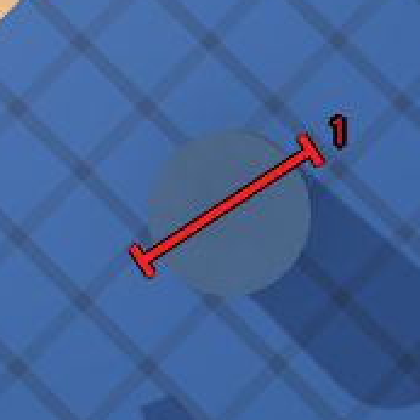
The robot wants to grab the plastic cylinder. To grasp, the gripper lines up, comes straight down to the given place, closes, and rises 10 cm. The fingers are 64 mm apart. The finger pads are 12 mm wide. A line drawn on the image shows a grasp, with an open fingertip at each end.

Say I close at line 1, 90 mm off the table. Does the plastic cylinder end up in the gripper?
No.
